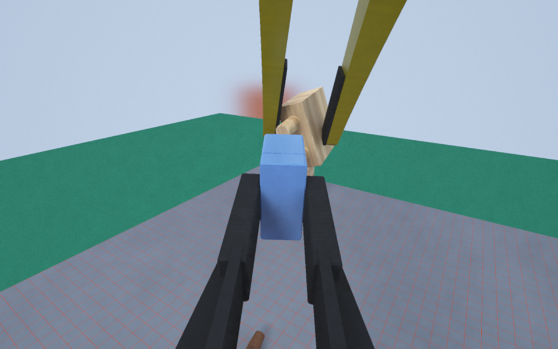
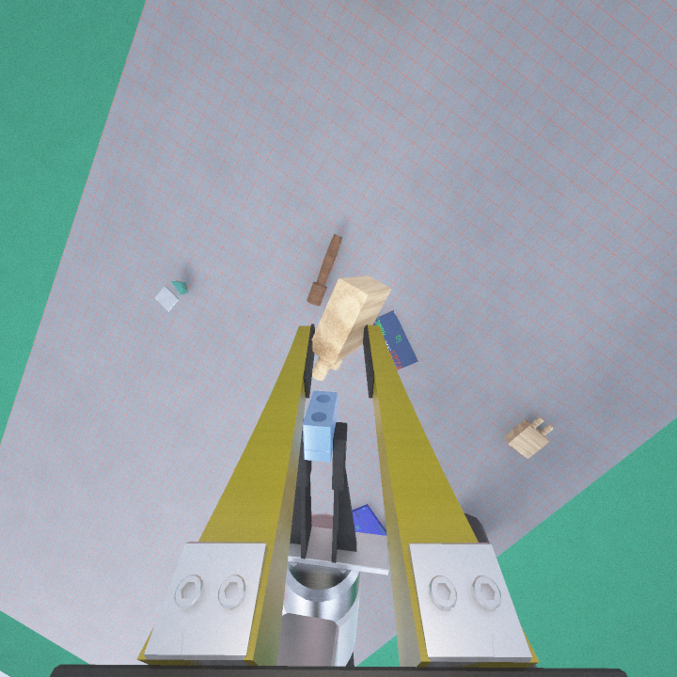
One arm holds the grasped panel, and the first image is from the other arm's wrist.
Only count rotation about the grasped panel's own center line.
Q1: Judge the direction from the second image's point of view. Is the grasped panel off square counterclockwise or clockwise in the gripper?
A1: Clockwise
